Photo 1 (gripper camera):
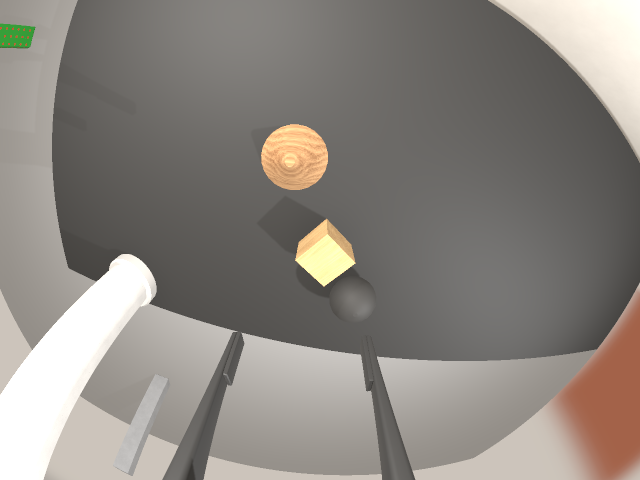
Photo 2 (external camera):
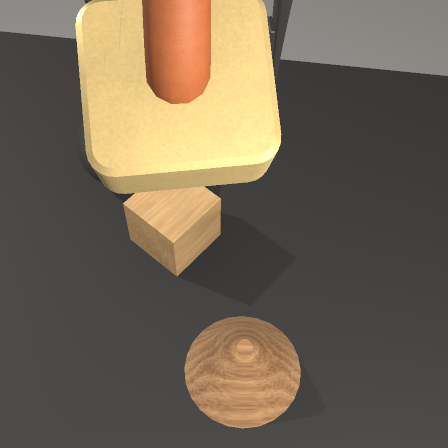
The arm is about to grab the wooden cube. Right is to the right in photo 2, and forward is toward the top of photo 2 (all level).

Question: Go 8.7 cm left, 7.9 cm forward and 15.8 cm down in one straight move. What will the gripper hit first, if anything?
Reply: The ball
